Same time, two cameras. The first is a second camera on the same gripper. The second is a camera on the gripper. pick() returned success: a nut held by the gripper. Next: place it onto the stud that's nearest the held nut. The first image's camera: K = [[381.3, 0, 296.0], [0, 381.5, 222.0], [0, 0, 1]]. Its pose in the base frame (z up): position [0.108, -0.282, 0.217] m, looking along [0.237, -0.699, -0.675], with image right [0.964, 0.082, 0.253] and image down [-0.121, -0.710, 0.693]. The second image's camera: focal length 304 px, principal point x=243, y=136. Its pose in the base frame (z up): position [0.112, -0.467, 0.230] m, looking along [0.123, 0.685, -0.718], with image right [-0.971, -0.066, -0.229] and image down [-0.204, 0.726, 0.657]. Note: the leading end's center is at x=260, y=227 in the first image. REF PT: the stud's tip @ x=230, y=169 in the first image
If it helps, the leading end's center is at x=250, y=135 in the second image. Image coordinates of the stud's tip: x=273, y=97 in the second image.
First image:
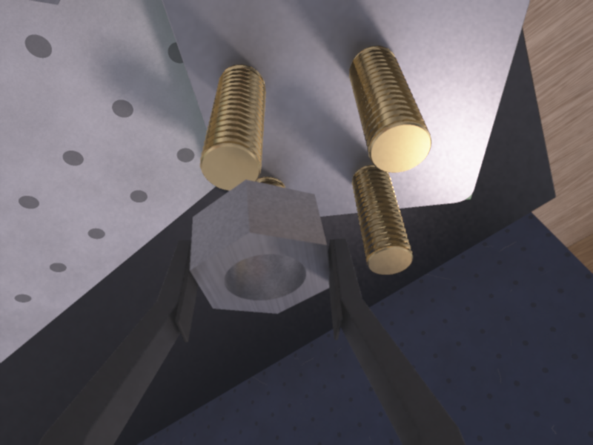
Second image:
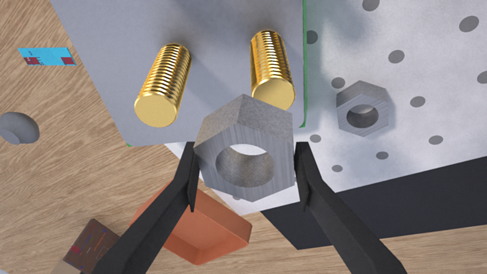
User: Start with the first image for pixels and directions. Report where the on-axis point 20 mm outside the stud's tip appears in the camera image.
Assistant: x=225, y=206
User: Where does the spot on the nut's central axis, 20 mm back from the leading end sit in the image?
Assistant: x=265, y=277
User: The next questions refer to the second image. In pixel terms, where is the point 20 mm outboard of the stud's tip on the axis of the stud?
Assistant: x=276, y=120
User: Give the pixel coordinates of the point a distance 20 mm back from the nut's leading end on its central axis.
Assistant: x=245, y=166
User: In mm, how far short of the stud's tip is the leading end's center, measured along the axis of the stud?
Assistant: 30.4 mm
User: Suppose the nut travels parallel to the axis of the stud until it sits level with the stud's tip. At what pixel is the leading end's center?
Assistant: x=249, y=98
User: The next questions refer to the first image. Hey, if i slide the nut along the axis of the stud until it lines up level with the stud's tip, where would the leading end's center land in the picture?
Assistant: x=263, y=168
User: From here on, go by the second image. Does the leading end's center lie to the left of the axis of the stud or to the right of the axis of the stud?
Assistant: Left
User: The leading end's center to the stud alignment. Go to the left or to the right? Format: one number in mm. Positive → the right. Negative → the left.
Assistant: 12.8
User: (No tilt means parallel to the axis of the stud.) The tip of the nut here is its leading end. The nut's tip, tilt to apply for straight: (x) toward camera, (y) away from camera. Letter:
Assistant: x
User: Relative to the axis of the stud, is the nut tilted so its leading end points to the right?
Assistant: Yes
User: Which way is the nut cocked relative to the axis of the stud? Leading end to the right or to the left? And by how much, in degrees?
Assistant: Right, 6.2 degrees
